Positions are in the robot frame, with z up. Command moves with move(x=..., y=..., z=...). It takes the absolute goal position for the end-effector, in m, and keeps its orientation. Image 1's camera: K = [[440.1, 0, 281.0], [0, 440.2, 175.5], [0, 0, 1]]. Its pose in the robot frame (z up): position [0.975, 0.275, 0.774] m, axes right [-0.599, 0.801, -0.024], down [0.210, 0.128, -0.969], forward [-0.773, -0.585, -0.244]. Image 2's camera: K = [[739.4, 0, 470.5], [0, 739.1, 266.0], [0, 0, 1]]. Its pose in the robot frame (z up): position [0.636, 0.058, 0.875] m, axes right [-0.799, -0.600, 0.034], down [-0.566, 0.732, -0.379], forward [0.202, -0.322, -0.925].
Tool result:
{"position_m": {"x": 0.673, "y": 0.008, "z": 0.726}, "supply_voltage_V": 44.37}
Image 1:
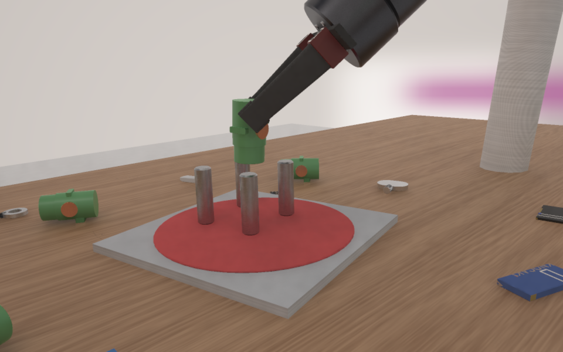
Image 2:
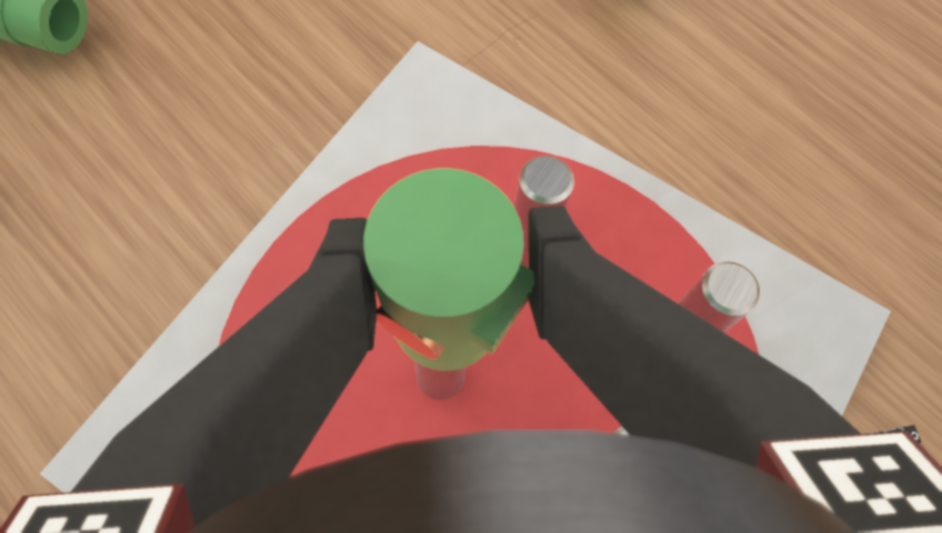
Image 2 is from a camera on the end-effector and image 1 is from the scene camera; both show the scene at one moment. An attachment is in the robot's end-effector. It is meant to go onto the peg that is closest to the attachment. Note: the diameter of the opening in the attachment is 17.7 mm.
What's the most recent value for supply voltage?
44.37 V

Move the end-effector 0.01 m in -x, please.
move(x=0.663, y=0.008, z=0.726)

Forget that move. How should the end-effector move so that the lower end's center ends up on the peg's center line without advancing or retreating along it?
move(x=0.675, y=0.008, z=0.726)
